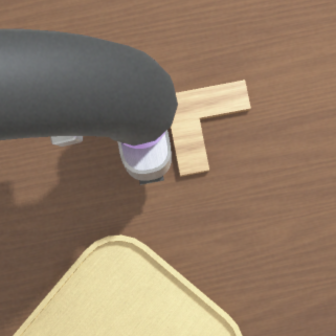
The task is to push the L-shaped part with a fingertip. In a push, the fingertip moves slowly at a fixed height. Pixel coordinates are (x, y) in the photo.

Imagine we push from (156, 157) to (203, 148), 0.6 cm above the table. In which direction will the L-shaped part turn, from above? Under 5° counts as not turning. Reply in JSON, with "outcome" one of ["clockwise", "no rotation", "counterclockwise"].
{"outcome": "counterclockwise"}
